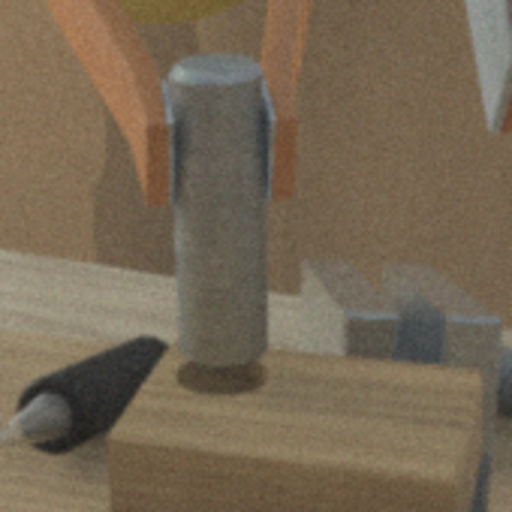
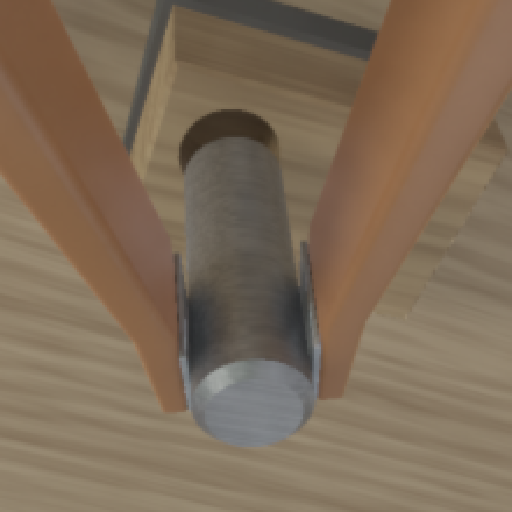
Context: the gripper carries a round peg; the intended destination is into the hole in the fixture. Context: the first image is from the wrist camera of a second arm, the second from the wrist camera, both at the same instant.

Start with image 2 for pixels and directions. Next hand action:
Shift the round peg 1.1 mm toward the camera. Then guide it straight in.
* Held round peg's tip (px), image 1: (223, 355)
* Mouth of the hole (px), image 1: (222, 374)
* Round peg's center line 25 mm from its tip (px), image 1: (220, 245)
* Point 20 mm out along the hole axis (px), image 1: (220, 288)
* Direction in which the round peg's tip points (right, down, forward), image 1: [0.04, 0.94, 0.34]
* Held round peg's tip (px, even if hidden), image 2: (232, 175)
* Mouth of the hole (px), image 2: (229, 155)
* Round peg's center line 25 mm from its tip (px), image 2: (239, 255)
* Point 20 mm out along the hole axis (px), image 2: (234, 216)
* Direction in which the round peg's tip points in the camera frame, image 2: [-0.03, -0.75, 0.66]
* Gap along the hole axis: 5.1 mm
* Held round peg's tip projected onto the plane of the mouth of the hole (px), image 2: (230, 160)
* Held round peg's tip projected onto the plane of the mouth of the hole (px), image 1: (224, 377)

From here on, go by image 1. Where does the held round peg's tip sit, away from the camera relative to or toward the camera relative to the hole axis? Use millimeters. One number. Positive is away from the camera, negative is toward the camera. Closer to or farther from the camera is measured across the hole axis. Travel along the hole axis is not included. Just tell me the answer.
-1.1

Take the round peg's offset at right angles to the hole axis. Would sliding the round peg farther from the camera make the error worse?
No
